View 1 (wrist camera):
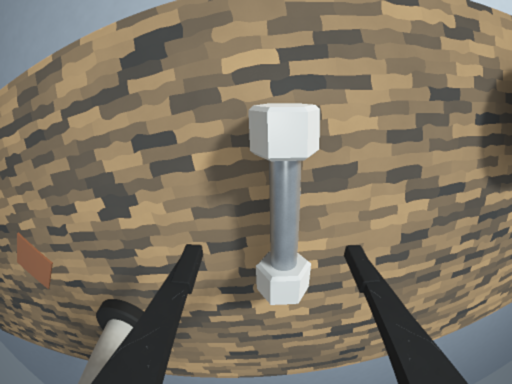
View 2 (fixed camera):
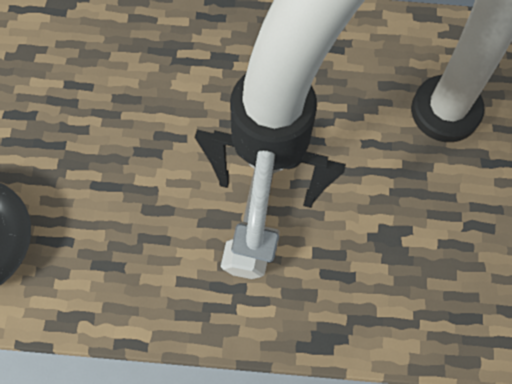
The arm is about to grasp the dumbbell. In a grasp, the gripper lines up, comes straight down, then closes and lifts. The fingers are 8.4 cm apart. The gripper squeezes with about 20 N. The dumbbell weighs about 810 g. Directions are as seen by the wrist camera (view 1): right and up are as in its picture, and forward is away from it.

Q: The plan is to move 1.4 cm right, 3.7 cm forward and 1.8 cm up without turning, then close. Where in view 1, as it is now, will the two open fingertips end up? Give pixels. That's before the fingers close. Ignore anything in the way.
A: (232, 214) and (346, 215)

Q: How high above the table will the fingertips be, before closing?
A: 4.3 cm

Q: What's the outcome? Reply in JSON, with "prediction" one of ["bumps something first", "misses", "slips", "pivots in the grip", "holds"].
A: {"prediction": "misses"}

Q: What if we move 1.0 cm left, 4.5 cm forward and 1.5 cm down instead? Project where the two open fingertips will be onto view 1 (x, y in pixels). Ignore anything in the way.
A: (202, 255) and (311, 256)

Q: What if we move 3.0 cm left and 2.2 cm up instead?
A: (154, 212) and (297, 215)

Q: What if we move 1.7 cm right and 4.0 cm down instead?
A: (232, 312) and (363, 307)

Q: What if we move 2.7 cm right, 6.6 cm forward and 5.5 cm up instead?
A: (251, 167) and (348, 169)
